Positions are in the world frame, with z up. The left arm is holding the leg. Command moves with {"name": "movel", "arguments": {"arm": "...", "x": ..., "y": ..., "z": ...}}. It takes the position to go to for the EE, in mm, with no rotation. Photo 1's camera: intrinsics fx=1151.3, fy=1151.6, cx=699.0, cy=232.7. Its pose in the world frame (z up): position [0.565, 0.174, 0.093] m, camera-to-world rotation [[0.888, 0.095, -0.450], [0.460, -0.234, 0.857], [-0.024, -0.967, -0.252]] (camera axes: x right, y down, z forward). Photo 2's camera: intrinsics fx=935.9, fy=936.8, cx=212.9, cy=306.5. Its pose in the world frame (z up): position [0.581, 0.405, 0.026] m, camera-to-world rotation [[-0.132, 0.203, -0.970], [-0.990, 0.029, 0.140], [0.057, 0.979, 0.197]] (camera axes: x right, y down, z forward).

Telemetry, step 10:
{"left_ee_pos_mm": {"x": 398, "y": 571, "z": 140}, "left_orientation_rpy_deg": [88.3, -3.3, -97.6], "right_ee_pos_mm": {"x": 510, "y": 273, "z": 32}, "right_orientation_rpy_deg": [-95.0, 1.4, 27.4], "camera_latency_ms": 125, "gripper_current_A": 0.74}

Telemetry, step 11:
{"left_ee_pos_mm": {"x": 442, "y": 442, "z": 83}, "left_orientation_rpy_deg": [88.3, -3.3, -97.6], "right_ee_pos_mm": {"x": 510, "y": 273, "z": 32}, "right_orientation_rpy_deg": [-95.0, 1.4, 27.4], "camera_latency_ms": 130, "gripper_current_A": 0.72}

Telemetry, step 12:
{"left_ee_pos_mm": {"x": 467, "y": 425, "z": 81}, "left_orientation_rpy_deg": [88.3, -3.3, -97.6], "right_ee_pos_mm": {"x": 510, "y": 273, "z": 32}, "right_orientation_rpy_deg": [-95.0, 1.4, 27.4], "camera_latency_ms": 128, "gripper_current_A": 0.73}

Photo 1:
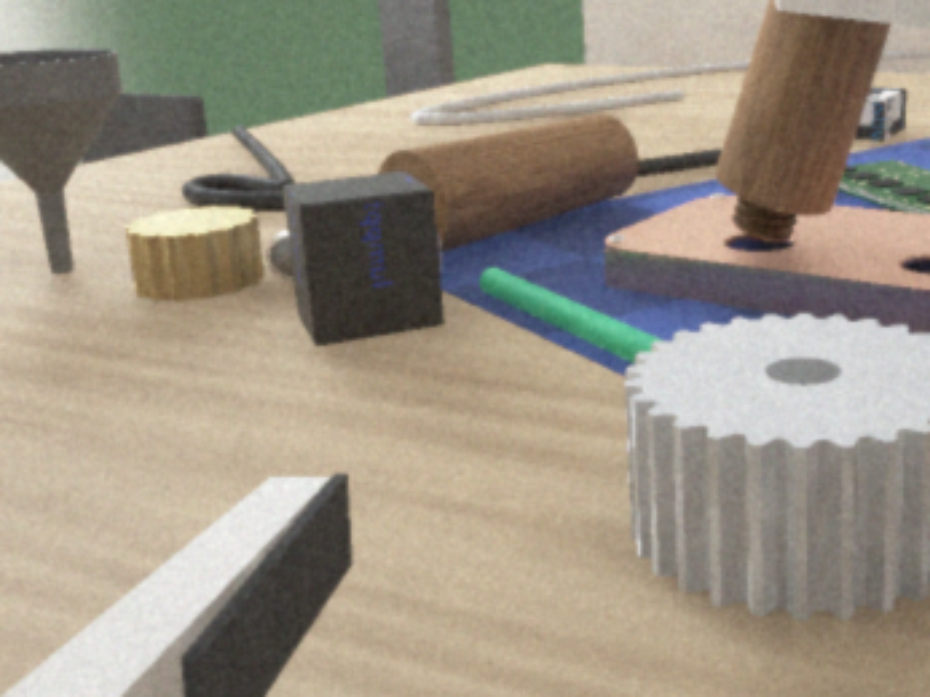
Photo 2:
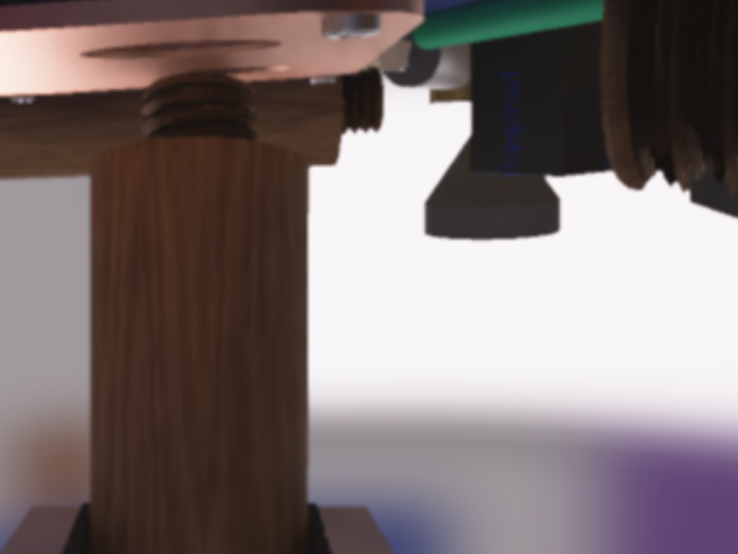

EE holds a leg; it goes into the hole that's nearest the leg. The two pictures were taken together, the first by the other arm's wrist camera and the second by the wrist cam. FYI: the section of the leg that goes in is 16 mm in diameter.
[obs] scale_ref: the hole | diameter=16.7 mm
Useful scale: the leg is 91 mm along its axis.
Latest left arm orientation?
[88.3, -3.3, -97.6]

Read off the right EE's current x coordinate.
510

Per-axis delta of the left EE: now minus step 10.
{"x": 69, "y": -146, "z": -59}
